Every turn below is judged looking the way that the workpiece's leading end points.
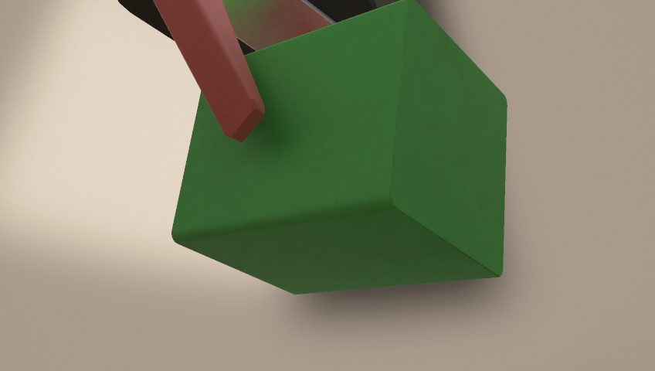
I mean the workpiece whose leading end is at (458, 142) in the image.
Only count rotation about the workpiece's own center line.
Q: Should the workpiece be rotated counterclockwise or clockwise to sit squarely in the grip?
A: Counterclockwise
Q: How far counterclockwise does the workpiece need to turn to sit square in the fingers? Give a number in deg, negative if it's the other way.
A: 6
